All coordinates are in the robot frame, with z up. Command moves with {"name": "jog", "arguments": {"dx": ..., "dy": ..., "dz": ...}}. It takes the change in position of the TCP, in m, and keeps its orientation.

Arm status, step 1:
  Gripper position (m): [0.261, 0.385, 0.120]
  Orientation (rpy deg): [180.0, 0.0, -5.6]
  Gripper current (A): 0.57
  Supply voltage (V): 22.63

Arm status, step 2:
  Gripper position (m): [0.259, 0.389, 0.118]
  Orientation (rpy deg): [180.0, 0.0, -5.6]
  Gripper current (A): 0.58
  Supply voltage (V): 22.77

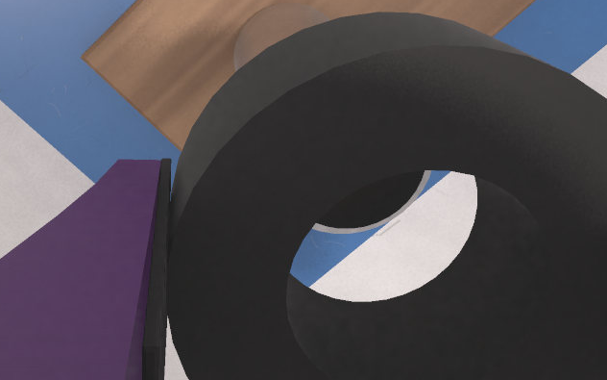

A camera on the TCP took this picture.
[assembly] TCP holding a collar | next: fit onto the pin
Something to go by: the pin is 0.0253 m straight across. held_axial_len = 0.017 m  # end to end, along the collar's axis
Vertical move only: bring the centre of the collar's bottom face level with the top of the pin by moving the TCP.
{"name": "jog", "arguments": {"dx": 0.000, "dy": 0.000, "dz": -0.011}}
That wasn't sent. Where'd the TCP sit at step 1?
[0.261, 0.385, 0.120]
